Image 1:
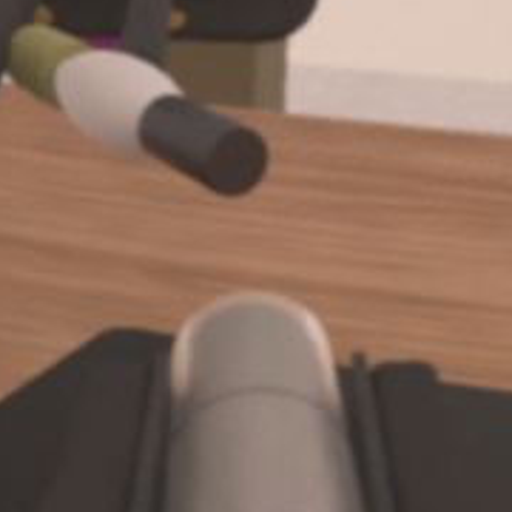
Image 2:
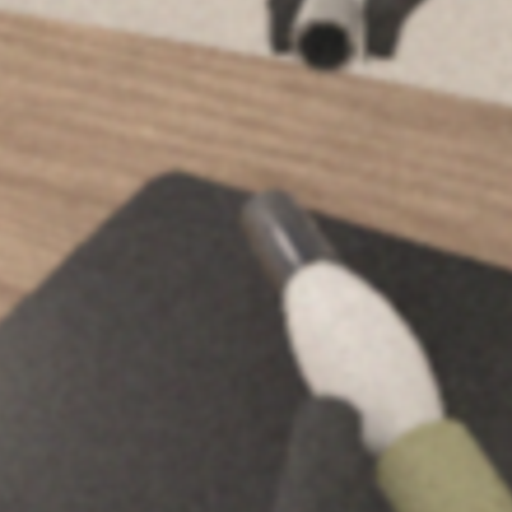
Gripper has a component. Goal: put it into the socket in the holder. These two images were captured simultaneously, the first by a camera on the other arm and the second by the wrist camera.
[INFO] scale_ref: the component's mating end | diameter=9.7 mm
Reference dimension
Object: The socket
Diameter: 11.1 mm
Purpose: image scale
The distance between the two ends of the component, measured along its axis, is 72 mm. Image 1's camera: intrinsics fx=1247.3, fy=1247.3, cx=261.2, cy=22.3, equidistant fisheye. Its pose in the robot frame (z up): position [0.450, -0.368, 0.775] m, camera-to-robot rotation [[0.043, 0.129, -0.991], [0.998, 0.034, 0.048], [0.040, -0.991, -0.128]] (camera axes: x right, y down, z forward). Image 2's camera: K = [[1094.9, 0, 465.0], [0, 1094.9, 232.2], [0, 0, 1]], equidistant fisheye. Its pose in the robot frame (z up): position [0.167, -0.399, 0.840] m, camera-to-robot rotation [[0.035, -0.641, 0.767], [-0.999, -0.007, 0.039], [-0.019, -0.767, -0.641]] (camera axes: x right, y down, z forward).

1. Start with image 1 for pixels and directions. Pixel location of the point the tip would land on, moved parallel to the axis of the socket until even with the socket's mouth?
(253, 358)
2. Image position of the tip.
(238, 162)
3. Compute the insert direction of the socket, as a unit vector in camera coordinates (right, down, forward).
[0.04, 0.19, -0.98]
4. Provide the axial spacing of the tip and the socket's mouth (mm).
56.6 mm
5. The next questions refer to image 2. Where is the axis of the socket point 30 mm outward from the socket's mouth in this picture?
(298, 125)
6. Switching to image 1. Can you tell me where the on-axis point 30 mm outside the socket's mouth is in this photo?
(242, 237)
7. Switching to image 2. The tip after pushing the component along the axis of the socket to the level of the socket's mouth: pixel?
(323, 46)
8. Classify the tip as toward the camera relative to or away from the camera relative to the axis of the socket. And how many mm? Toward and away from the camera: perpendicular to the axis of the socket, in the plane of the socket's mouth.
toward, 0.1 mm
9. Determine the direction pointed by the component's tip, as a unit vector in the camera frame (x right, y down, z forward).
[-0.46, -0.54, 0.71]
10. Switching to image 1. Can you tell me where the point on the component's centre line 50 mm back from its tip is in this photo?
(83, 82)
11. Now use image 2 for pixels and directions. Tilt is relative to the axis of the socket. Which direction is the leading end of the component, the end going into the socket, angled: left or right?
left
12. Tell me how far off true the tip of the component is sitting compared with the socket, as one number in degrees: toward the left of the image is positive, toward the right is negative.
27.5°
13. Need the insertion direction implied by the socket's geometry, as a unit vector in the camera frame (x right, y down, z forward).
[0.04, -0.59, 0.81]
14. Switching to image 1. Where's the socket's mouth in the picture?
(251, 360)
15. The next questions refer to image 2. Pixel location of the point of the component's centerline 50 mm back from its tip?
(407, 434)
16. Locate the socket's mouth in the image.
(324, 47)
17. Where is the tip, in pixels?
(269, 214)
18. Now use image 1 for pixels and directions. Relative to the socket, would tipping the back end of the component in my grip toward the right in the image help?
Yes
